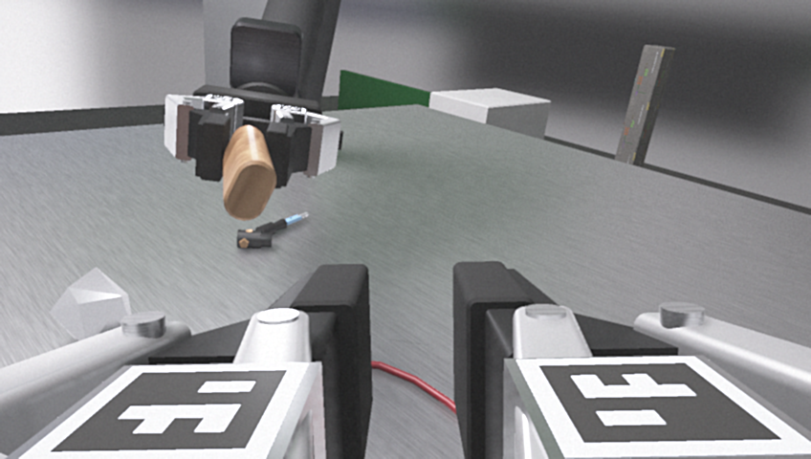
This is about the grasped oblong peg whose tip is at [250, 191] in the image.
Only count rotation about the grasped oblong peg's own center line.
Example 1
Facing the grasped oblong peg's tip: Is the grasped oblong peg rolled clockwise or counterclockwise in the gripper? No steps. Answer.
clockwise
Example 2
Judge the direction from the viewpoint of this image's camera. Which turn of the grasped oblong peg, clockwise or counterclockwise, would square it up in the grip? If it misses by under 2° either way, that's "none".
counterclockwise
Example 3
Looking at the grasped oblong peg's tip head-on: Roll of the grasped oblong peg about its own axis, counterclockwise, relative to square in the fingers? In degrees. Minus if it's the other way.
-20
